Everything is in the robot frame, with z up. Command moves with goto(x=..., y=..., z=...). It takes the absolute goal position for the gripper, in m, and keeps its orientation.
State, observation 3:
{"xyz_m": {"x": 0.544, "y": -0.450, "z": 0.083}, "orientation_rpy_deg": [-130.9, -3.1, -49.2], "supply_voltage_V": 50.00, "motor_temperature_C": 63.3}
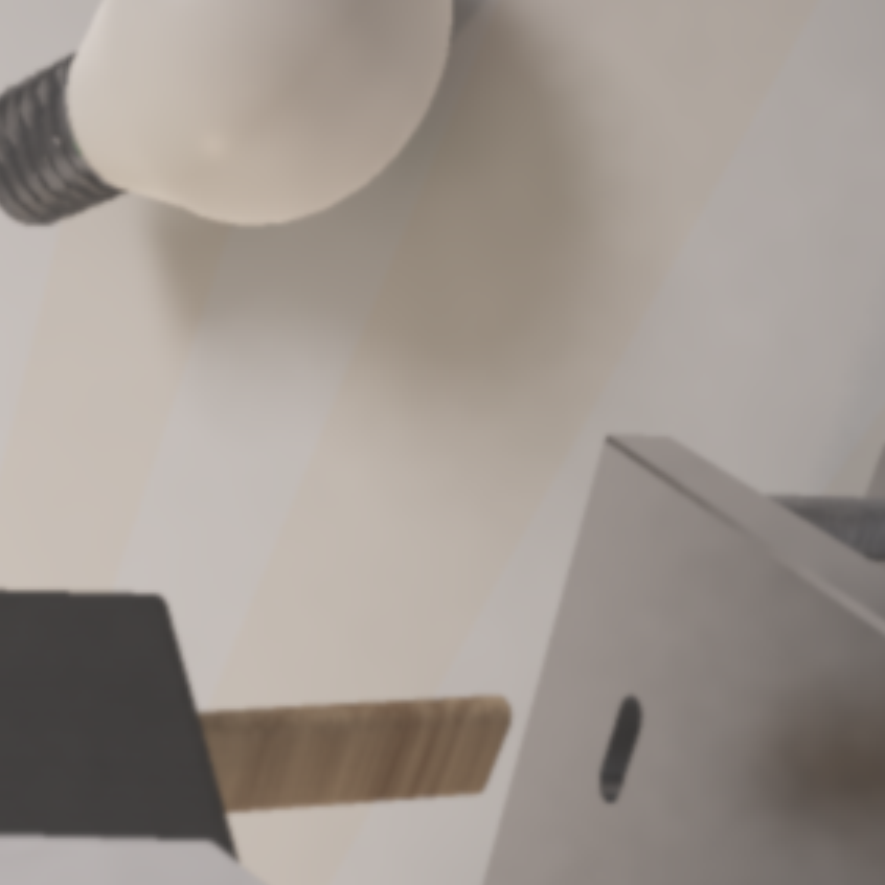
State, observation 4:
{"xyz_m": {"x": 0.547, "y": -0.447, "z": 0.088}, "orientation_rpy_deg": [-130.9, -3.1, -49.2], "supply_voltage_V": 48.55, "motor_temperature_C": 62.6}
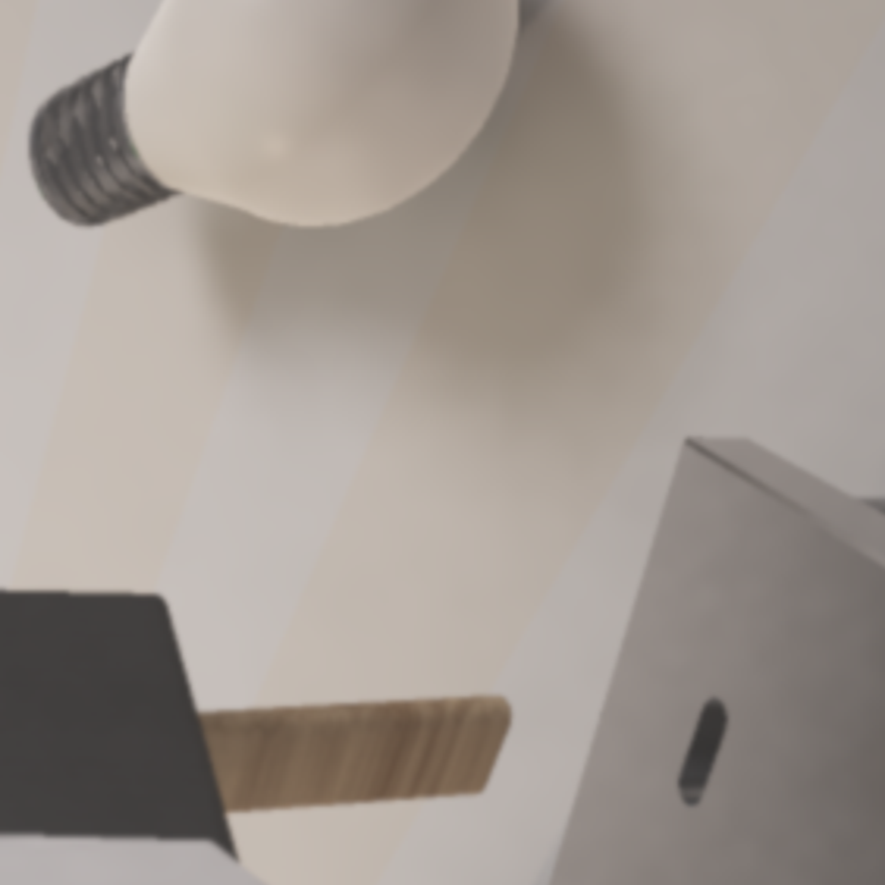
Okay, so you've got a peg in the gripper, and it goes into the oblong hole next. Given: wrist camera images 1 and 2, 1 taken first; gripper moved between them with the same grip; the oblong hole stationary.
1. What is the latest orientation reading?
[-130.9, -3.1, -49.2]
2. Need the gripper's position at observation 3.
{"x": 0.544, "y": -0.450, "z": 0.083}
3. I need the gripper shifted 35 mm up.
goto(x=0.547, y=-0.447, z=0.123)
